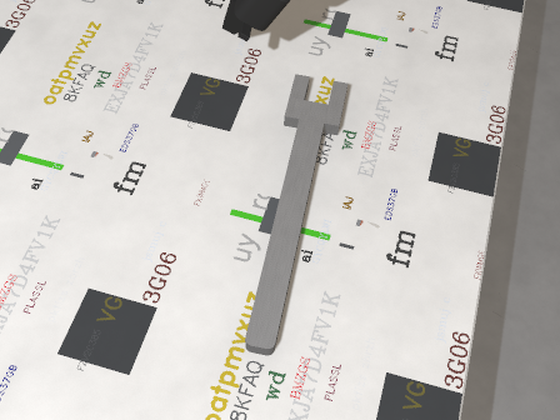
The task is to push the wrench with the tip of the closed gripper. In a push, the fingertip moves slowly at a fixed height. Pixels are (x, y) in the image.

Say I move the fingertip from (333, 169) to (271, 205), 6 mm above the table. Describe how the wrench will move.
It slides along with almost no turn.
